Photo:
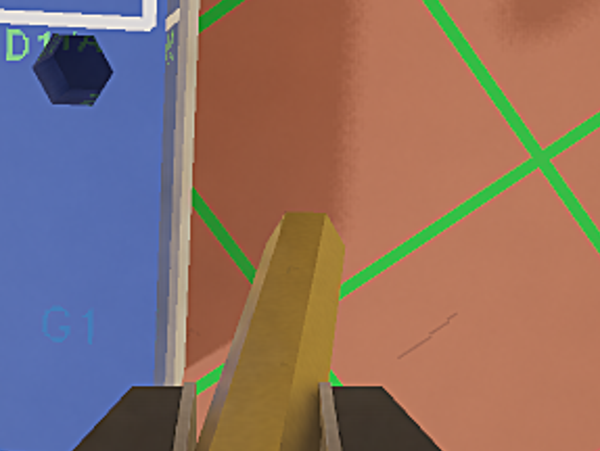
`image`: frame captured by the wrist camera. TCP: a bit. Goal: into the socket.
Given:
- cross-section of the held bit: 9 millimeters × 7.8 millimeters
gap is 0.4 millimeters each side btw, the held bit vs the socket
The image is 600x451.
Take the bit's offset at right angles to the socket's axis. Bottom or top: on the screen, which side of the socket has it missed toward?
bottom
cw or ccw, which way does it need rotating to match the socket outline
cw
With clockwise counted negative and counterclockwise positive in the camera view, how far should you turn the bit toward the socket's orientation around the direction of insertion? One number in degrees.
-3°
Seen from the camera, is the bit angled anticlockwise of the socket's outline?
Yes
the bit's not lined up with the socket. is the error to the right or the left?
to the right
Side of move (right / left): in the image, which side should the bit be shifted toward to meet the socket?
Left
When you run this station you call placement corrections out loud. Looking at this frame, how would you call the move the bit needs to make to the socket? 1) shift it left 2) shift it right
1
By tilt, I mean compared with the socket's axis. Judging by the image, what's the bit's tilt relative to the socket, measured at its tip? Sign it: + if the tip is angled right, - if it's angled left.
6°
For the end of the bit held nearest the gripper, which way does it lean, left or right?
left
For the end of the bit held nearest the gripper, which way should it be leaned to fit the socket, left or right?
right
